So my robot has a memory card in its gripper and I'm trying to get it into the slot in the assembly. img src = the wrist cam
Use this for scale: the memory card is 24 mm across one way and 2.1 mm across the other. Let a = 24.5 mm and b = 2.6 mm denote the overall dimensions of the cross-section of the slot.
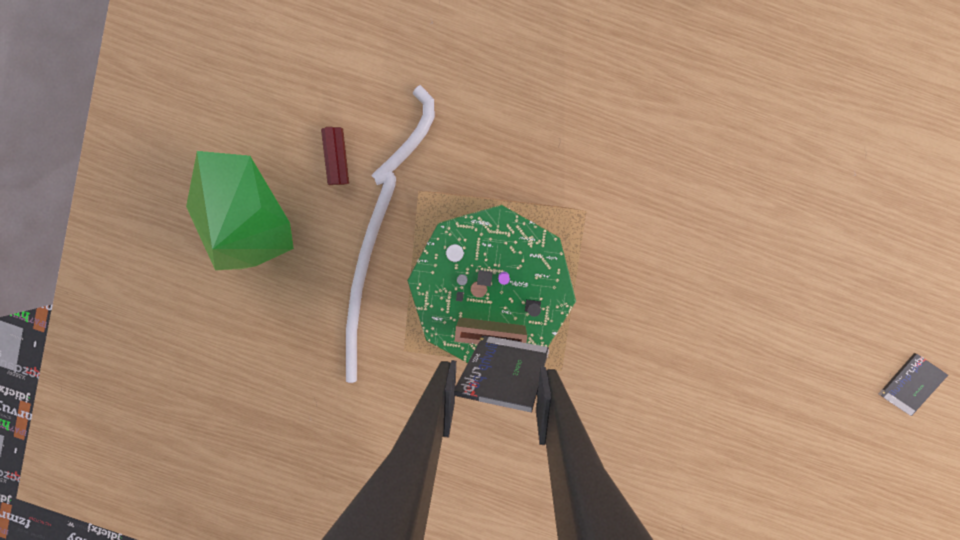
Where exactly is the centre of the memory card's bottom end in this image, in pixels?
(515, 343)

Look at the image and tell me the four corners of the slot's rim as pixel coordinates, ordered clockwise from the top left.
(460, 331), (522, 339), (521, 345), (459, 337)

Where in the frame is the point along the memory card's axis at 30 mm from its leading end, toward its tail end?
(493, 397)

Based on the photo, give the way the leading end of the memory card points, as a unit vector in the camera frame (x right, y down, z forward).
[0.28, -0.40, 0.87]

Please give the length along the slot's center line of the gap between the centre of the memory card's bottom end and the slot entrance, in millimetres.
17.8 mm

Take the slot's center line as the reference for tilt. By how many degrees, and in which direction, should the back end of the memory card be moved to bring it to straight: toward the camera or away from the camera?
14°, toward the camera

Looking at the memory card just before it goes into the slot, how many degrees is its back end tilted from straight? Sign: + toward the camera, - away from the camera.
-14°

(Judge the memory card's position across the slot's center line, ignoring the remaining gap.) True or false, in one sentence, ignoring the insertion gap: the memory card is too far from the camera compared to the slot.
False, it is not too far from the camera.

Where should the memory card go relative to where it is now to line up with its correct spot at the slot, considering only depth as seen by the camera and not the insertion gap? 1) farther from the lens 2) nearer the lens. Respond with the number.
1

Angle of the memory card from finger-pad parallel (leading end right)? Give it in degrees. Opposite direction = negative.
13

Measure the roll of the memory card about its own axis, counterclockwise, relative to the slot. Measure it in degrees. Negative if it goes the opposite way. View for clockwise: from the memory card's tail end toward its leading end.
3

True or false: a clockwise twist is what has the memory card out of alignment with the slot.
False

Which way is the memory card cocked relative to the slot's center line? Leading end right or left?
Right

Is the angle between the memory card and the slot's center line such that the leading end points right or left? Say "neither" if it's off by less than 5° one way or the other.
Right
